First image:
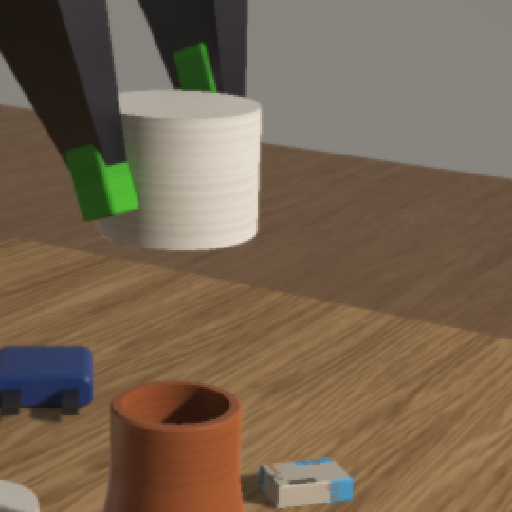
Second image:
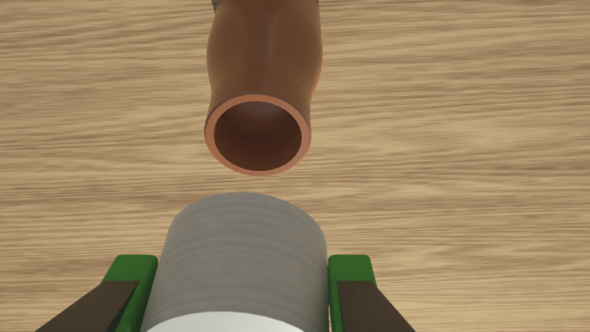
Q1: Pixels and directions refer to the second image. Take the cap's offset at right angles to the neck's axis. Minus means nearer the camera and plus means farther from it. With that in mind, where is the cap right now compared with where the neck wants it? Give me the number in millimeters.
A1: -1 mm
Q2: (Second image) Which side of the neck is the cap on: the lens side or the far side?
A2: the lens side
